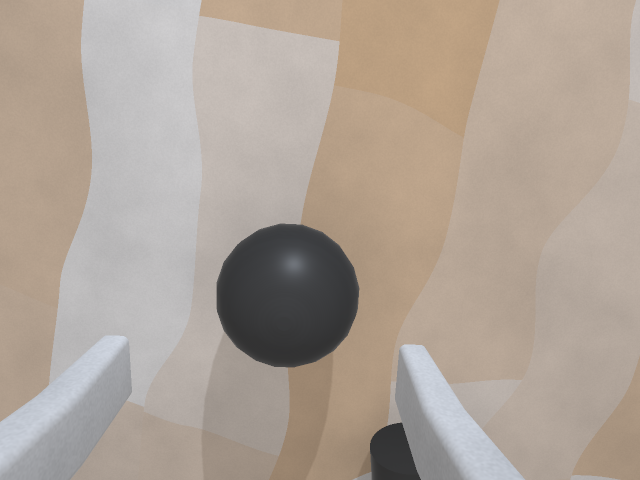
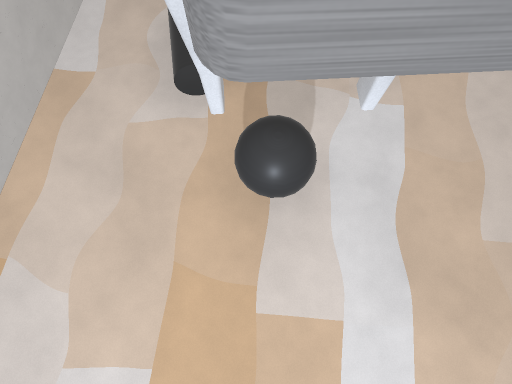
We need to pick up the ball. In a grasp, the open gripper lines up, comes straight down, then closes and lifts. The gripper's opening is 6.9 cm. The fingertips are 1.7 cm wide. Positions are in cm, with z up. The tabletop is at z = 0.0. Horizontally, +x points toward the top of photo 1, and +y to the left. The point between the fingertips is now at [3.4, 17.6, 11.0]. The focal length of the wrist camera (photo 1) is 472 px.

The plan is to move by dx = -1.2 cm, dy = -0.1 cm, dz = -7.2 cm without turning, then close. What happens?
It's held firmly, and lifts cleanly.

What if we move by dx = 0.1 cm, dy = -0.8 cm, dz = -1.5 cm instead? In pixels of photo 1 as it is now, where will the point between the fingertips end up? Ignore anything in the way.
[296, 341]

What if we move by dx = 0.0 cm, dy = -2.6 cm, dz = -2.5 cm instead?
[355, 329]

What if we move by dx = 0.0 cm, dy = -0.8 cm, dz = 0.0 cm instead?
[296, 370]

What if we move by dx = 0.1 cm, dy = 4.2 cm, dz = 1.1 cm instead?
[79, 391]

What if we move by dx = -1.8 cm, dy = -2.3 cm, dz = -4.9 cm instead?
[341, 347]

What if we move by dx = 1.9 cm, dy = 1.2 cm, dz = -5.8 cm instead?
[245, 244]

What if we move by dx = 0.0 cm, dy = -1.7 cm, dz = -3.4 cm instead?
[325, 317]
